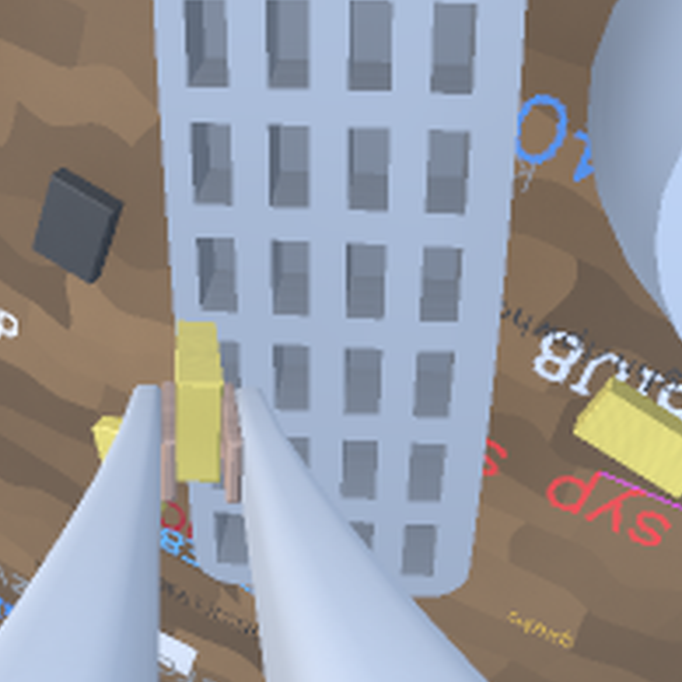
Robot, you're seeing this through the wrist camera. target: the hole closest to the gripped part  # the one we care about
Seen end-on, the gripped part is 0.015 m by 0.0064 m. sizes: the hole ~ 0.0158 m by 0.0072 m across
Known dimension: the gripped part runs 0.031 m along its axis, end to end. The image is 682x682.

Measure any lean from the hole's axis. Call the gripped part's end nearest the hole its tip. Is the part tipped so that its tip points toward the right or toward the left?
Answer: Its tip points toward the left.

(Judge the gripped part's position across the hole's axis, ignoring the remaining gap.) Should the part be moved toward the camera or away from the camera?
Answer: toward the camera

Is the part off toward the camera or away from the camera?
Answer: away from the camera

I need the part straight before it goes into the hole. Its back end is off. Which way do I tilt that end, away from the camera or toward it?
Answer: Away from the camera.

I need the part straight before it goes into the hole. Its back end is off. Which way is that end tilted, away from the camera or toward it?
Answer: Toward the camera.

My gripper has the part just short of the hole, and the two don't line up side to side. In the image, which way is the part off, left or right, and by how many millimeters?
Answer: Right, 1 mm
